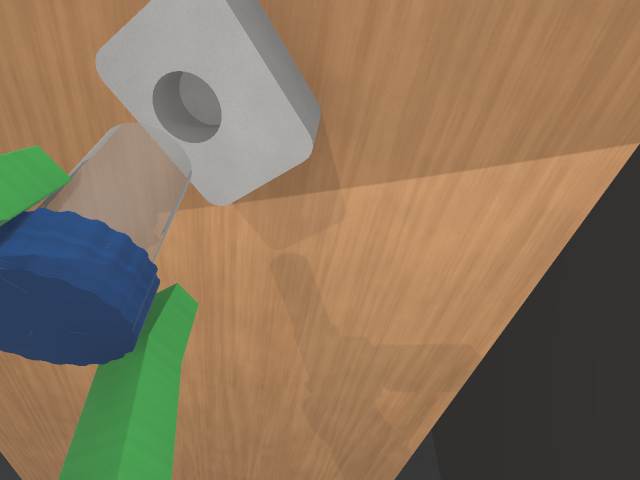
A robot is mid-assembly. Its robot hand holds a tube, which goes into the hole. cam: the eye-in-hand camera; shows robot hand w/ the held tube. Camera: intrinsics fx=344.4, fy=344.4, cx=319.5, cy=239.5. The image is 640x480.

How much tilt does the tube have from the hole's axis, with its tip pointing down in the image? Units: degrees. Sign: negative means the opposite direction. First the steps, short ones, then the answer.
Tip at (148, 161)
50 mm back along its center line: (69, 285)
If it were straight, that would be at (28, 256)
The difference has a component of 34.4 px down in the image
At about 4.33 px/mm, that's 34.4 / 4.33 = 7.9 mm
Its back end leans asin(7.9 / 50) = 9° that way, so its tip points up in the image
=> -9
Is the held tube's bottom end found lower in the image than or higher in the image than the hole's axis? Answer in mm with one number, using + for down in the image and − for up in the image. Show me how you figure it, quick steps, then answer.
Tip at (148, 161), hole at (187, 109)
Gap along the axis ≈ 40.3 mm
Pushed straight in, it lands at (195, 124)
Its miss has a component of 15.9 px down in the image
Scale that way ≈ 2.56 px/mm
Offset = 15.9 / 2.56 = 6.2 mm
=> 6.2
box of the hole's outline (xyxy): [152, 71, 221, 142]
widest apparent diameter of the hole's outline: 78 px
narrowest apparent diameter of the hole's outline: 61 px
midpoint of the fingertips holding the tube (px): (107, 249)
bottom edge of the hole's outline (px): (194, 143)
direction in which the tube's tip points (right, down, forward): [-0.02, -0.69, 0.72]
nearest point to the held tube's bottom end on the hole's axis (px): (136, 142)
